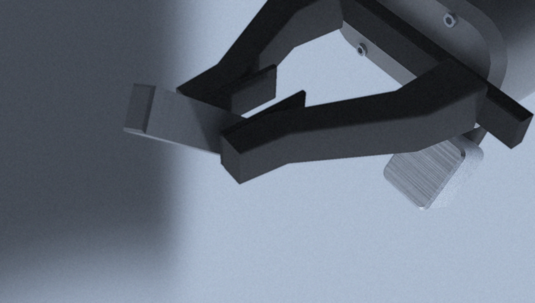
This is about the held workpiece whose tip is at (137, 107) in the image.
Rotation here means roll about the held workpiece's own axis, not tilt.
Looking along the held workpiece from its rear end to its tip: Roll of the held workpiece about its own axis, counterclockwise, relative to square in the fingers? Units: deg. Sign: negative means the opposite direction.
-30
